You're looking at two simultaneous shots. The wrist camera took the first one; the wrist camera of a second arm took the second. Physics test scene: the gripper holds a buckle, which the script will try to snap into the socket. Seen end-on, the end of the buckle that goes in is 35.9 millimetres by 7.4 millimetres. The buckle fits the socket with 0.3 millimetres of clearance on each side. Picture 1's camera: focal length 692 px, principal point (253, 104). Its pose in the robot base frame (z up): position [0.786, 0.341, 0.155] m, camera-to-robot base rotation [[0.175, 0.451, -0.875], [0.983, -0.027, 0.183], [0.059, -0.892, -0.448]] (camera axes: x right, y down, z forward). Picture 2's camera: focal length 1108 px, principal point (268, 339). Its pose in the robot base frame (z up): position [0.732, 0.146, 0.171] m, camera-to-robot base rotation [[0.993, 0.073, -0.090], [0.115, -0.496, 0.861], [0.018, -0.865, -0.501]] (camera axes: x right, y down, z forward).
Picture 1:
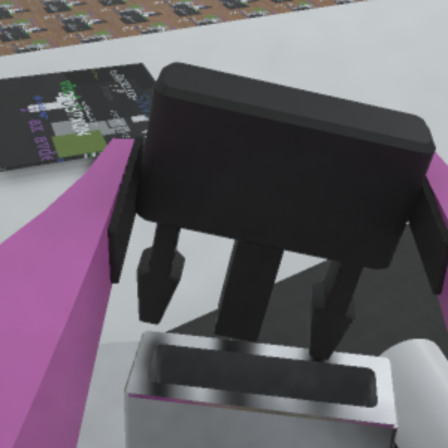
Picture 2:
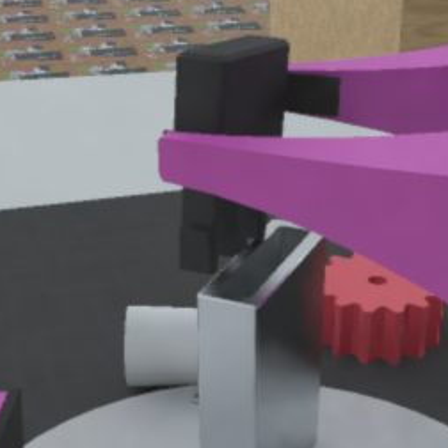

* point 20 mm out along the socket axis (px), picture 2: (267, 172)
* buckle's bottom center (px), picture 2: (224, 251)
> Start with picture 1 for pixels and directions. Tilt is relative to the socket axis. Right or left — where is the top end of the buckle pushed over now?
It is pushed over to the right.
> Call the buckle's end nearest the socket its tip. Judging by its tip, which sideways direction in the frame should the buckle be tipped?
Right
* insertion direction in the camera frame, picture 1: [-0.06, 0.89, 0.45]
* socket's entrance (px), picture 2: (266, 259)
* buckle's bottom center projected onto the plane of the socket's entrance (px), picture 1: (235, 336)
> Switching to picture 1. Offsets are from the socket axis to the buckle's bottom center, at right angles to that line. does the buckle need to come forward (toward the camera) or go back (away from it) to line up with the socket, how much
forward, 7.8 mm
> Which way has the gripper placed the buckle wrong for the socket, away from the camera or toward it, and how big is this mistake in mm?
Away from the camera, 7.8 mm.
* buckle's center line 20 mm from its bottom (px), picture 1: (262, 231)
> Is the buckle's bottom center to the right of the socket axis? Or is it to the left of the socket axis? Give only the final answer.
left
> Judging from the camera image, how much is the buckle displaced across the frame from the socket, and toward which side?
5.0 mm toward the left
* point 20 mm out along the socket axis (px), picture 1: (271, 277)
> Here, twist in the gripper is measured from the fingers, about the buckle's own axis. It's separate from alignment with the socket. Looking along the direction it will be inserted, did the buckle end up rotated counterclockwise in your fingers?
No
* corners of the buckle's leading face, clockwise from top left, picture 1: (146, 289), (328, 327), (330, 360), (137, 321)
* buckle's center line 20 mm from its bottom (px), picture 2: (230, 159)
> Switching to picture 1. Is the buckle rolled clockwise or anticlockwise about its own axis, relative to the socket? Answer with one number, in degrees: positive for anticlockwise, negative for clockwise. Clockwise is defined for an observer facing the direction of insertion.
2
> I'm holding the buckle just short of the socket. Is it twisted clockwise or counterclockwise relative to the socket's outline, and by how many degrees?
Counterclockwise, 2 degrees.
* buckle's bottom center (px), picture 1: (236, 324)
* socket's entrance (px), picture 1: (262, 374)
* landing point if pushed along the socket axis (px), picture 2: (224, 262)
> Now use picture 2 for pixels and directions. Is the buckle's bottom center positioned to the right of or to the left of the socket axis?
left
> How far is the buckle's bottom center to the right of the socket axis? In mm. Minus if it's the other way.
-9.0
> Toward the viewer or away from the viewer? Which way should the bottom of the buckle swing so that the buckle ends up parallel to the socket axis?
away
